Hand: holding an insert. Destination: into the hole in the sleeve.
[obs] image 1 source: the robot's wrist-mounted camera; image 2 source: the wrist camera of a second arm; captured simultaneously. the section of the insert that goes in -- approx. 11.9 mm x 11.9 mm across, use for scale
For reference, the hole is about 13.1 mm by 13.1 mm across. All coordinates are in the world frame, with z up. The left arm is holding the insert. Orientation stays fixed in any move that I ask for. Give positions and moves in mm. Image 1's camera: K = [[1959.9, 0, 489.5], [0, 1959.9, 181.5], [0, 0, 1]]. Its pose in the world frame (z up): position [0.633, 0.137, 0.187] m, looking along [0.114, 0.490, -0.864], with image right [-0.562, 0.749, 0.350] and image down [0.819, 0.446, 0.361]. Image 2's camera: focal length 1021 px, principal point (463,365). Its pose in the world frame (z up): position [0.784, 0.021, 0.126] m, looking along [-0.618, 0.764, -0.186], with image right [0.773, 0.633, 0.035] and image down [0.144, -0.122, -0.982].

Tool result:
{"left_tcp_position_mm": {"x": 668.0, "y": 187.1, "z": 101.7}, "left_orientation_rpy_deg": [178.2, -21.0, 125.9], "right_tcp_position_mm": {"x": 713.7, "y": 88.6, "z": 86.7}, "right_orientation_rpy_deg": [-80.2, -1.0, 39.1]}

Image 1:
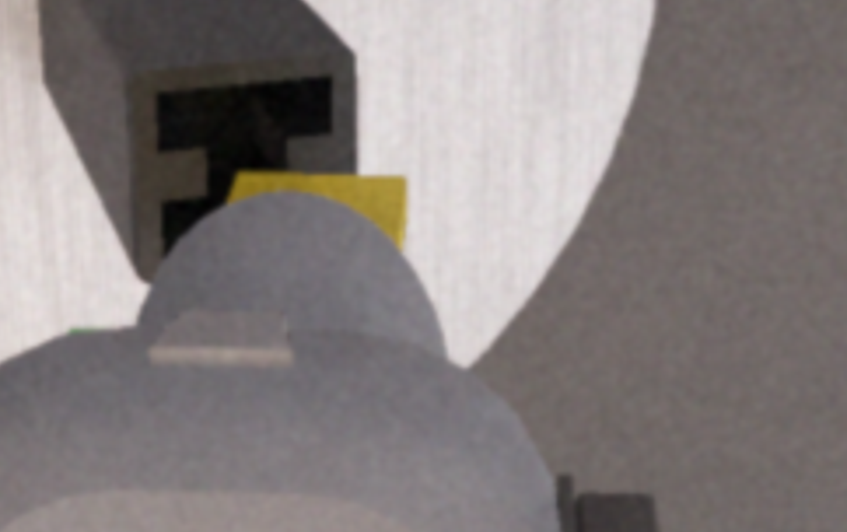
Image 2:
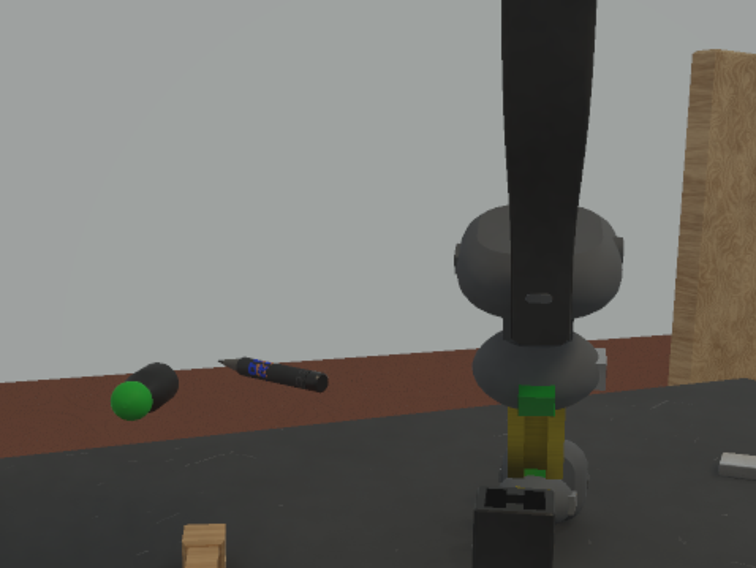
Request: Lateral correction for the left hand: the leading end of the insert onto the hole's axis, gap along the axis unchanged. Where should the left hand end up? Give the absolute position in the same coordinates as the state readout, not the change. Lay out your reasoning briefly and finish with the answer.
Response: Now at {"x": 668.0, "y": 187.1, "z": 101.7}
Move by {"x": -1.1, "y": -5.4, "z": 0.0}
x: 668.0 - 1.1 = 666.9
y: 187.1 - 5.4 = 181.7
z: 101.7 + 0.0 = 101.7
Answer: {"x": 666.9, "y": 181.7, "z": 101.7}
